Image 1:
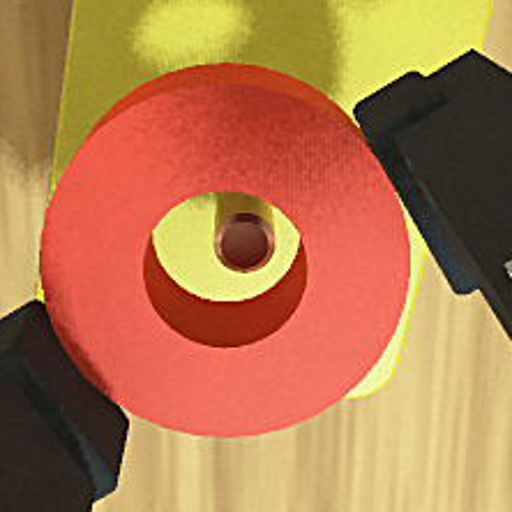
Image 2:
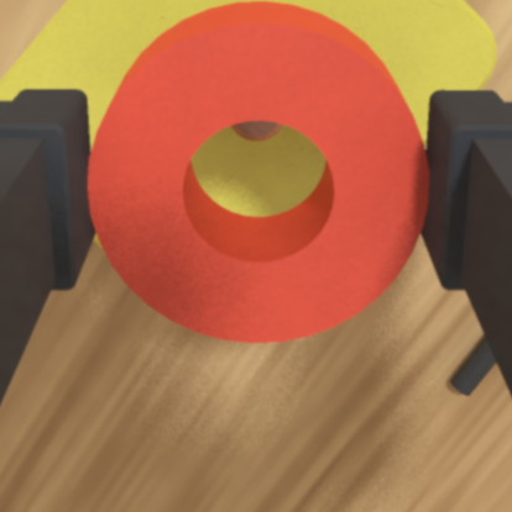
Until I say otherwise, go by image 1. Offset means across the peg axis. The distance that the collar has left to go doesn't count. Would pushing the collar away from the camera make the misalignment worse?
No

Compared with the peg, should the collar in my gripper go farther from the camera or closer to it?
It should go farther from the camera.

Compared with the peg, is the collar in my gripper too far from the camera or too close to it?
It's too close to the camera.

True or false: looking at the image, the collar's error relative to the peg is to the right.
False

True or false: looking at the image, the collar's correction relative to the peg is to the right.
True
